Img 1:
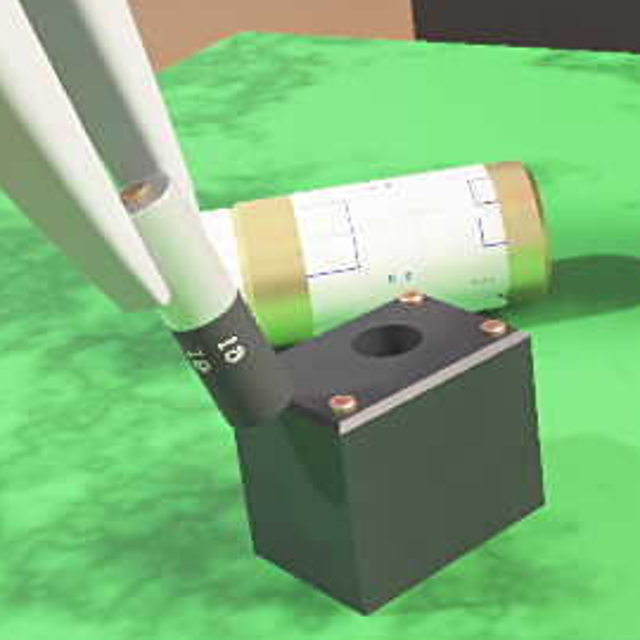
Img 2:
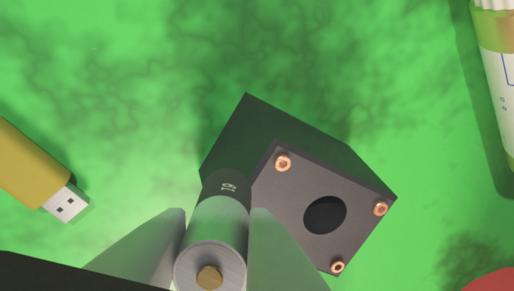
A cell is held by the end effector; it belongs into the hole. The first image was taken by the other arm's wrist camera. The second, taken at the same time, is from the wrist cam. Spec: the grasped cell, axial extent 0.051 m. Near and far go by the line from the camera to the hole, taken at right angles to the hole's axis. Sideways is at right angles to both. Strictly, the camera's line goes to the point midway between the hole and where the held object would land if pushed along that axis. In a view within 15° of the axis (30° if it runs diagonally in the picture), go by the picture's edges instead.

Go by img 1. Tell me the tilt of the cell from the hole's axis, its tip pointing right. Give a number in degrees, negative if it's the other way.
17.6

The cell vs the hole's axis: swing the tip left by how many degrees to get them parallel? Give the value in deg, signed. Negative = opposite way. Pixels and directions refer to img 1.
17.6

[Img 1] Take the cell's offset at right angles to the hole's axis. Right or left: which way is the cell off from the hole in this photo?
It's off to the left.

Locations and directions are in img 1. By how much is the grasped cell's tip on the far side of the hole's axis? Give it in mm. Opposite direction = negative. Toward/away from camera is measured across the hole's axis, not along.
-24

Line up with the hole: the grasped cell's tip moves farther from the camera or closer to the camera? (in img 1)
Farther

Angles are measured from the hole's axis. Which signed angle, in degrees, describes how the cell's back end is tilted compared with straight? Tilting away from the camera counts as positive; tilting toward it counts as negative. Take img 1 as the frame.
-7.0°

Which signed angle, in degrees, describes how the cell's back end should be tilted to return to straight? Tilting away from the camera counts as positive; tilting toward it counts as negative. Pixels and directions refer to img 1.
+7.0°

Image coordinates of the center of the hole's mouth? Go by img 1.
[387, 340]

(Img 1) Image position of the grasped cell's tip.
[260, 404]

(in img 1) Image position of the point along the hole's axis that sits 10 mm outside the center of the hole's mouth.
[381, 297]

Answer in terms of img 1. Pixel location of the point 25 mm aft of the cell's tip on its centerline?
[200, 304]

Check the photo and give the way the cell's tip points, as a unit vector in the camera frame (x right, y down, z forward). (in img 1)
[0.33, 0.78, 0.52]

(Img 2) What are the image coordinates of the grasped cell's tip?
[227, 191]

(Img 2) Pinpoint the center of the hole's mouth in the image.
[325, 215]

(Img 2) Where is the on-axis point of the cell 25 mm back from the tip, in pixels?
[220, 224]

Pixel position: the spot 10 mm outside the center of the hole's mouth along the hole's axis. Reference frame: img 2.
[336, 233]

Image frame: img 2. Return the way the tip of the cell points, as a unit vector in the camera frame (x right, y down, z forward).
[0.00, -0.22, 0.98]

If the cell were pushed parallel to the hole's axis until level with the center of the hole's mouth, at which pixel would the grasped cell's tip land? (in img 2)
[225, 187]

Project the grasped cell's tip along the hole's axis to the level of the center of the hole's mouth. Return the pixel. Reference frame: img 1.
[262, 414]
